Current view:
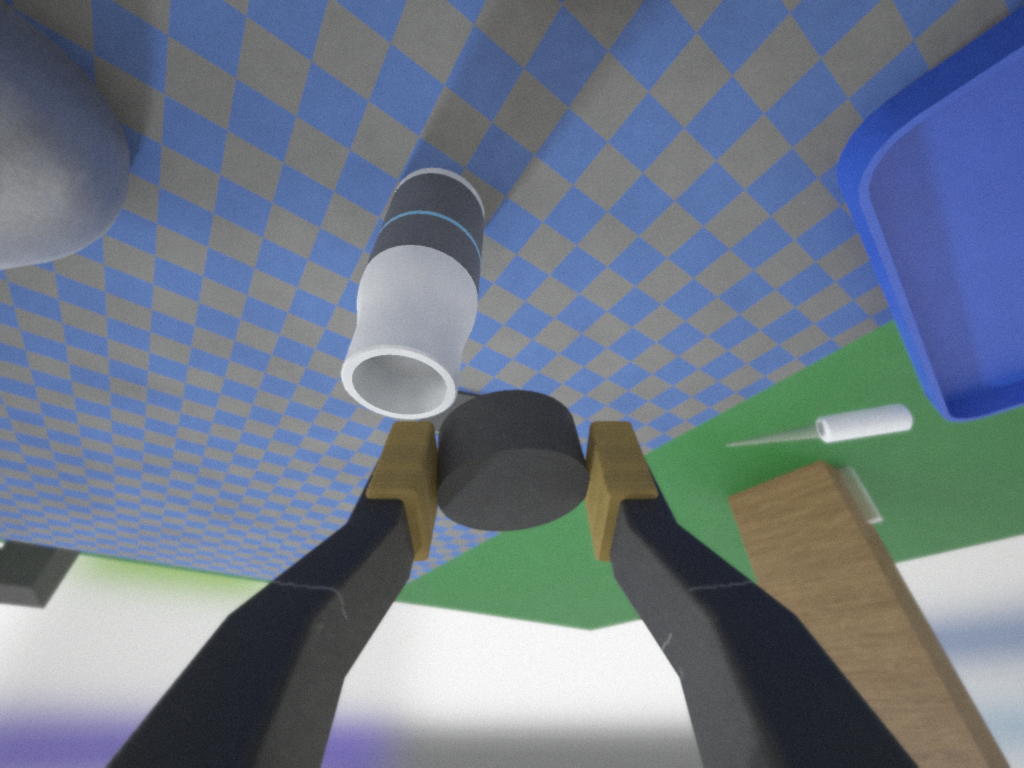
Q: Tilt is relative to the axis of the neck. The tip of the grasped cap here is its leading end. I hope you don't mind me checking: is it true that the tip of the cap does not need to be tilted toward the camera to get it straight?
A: No
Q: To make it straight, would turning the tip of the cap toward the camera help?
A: Yes
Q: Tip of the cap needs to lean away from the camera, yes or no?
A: No
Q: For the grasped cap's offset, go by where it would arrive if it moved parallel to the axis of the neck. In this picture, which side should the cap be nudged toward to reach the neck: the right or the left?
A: It should be nudged toward the left.
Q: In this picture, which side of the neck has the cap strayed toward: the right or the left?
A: It has strayed toward the right.
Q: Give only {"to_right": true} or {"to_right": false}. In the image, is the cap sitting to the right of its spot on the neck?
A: {"to_right": true}
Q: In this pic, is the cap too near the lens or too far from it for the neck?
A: Too far
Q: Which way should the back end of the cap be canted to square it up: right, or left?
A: It should be canted left.
